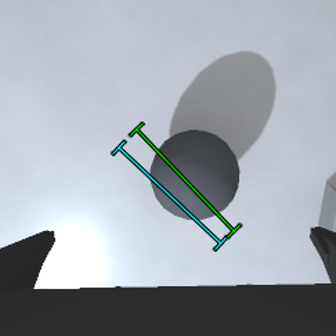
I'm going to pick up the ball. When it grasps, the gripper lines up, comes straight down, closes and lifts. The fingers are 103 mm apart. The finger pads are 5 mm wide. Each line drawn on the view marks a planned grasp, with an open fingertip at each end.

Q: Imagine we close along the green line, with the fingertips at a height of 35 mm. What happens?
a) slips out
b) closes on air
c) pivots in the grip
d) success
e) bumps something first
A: d
